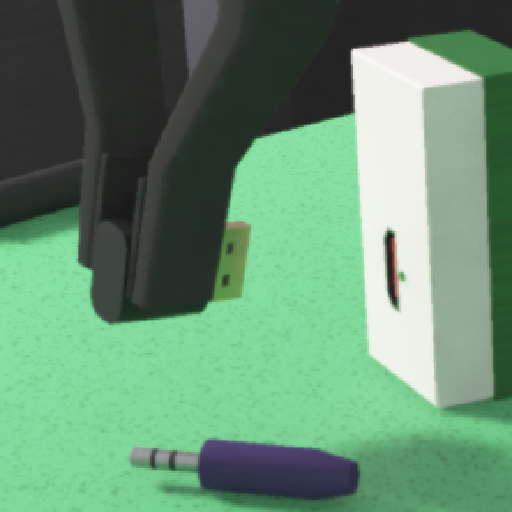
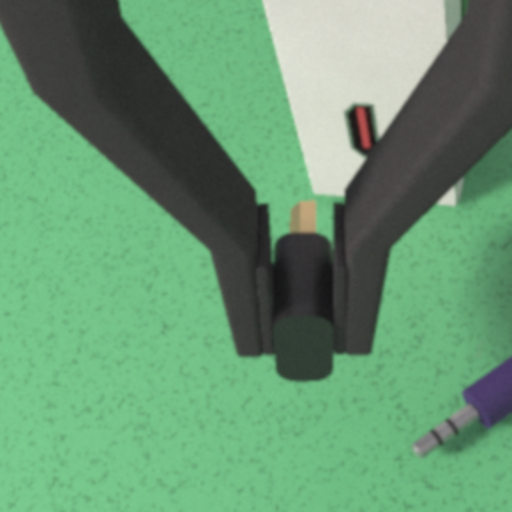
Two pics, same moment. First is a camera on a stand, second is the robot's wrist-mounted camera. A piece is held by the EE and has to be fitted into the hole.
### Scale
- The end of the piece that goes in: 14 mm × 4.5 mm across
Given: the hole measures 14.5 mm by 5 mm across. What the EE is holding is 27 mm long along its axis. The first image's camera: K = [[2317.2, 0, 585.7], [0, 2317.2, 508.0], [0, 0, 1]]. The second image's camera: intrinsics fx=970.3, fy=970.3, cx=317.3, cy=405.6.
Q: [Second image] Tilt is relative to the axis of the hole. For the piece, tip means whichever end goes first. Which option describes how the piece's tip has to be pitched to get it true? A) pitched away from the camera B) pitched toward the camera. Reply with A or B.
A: B

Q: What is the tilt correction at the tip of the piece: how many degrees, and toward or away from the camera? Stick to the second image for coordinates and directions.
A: 12° toward the camera

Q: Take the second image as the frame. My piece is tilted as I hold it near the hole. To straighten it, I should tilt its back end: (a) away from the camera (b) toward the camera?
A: a

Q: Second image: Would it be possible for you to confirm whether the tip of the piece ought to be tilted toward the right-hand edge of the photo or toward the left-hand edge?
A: It ought to be tilted toward the right-hand edge.

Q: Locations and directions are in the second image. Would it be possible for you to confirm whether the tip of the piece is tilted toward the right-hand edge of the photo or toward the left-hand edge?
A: It is tilted toward the left-hand edge.

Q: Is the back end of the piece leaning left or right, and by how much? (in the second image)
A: Right, 12°

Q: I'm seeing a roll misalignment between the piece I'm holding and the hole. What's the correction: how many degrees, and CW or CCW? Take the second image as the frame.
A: 8° CCW

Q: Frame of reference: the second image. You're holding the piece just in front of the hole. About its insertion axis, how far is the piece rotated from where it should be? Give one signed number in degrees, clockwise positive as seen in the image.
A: +8°

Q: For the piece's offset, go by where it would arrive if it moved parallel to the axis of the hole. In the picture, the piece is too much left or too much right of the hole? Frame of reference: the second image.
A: Too much left

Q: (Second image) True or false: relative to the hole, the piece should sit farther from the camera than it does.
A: True

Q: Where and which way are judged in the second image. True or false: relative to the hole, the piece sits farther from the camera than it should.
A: False

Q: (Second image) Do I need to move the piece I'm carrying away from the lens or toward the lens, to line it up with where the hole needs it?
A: I need to move it away from the lens.
